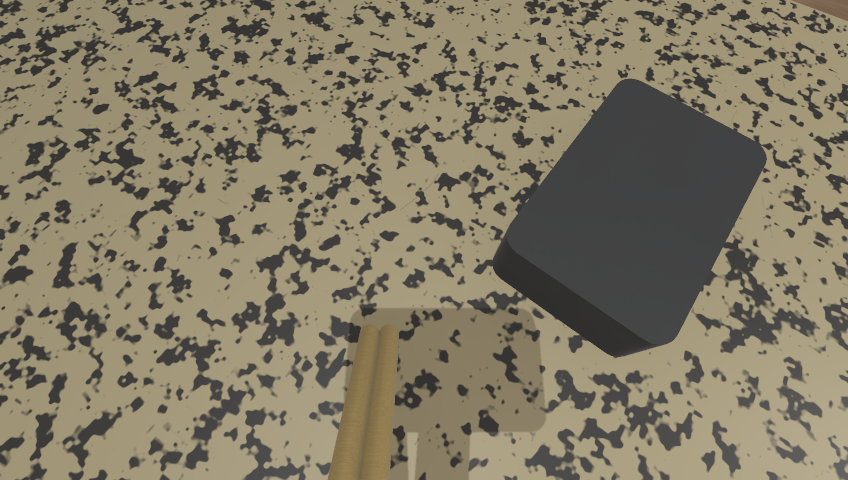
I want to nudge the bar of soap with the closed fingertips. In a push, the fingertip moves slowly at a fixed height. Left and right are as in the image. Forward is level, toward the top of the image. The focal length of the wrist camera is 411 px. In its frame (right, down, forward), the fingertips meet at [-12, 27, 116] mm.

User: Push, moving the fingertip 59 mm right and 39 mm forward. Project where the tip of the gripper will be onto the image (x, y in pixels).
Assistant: [567, 212]

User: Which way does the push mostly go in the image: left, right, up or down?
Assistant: right

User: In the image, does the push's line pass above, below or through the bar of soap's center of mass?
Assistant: Above it

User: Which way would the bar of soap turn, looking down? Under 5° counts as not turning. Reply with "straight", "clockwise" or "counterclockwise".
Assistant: clockwise

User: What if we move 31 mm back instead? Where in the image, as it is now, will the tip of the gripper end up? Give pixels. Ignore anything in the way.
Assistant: [375, 457]

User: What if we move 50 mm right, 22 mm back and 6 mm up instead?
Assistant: [575, 418]
